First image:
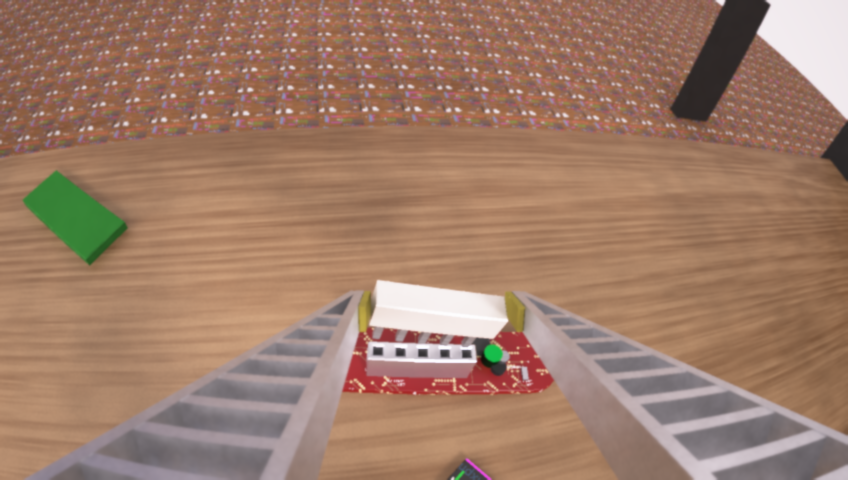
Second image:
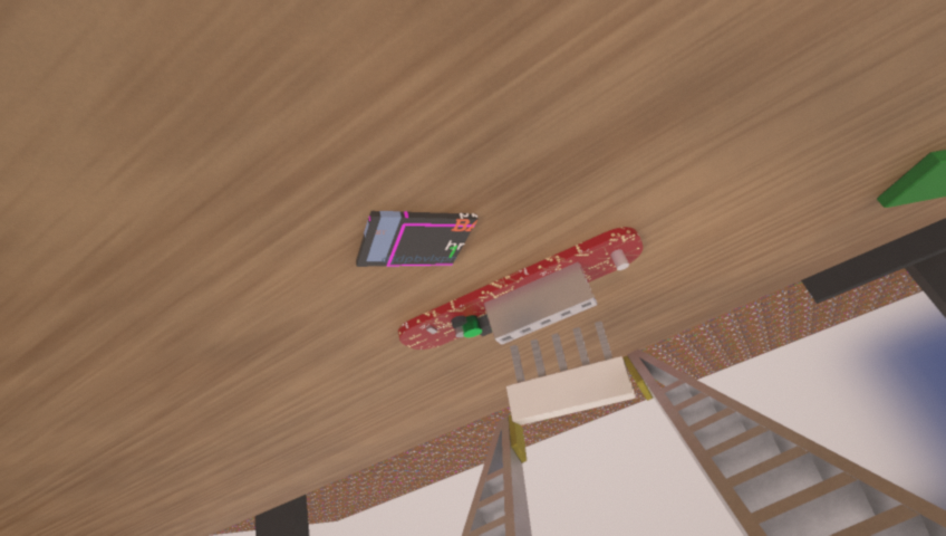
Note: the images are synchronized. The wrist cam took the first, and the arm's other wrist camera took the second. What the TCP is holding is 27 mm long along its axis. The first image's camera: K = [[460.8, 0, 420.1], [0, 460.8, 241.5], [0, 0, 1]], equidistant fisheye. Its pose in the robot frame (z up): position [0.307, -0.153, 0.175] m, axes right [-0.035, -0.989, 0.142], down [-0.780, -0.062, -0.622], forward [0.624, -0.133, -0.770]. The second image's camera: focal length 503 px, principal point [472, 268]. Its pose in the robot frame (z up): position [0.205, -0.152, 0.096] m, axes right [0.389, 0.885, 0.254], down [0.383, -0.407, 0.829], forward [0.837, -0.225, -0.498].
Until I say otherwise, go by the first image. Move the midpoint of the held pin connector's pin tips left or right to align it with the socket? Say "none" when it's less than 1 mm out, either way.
right
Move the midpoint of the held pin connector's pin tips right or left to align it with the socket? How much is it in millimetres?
1.9 mm right
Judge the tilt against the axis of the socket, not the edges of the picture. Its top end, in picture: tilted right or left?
right
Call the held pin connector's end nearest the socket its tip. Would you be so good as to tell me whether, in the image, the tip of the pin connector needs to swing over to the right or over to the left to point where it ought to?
It needs to swing 6.1° over to the right.
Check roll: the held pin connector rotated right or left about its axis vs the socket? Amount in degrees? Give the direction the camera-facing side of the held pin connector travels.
1.4° left
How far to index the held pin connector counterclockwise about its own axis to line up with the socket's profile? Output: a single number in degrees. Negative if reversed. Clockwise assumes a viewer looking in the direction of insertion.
1.4
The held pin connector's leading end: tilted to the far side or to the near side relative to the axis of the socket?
near side
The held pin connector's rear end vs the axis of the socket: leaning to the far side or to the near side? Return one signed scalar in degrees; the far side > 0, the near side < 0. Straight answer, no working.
2.1
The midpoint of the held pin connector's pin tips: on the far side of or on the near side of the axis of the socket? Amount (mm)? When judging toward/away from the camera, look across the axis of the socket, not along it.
1.5 mm to the far side
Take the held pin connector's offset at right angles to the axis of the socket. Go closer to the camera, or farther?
Closer.
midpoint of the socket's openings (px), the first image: [423, 351]
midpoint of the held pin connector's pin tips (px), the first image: [421, 340]
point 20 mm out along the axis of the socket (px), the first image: [432, 325]
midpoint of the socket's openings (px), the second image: [545, 322]
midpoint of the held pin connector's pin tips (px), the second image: [555, 334]
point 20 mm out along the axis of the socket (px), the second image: [564, 373]
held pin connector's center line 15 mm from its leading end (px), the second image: [565, 374]
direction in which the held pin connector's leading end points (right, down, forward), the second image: [-0.15, -0.87, 0.47]
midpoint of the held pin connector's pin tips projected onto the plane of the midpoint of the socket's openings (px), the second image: [550, 322]
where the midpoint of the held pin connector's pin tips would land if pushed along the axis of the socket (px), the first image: [419, 346]
